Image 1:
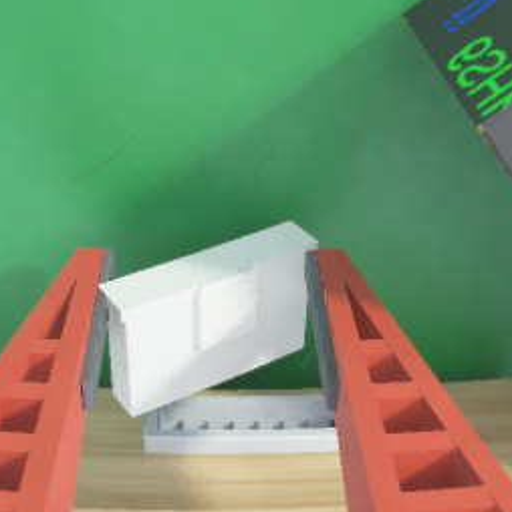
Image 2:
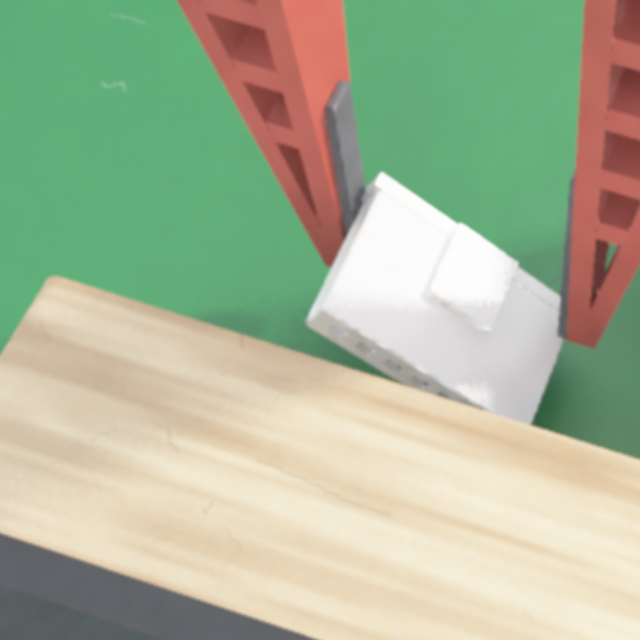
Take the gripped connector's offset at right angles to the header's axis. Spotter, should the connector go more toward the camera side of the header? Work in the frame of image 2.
Yes
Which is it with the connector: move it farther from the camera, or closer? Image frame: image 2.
Move it closer to the camera, 3.1 mm.
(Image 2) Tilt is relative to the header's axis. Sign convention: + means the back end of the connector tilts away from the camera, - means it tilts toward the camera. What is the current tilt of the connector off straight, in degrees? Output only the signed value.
-2
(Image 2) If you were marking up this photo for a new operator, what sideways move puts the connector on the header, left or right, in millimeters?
Right, 6.9 mm
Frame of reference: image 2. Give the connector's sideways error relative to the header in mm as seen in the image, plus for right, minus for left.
-6.9 mm
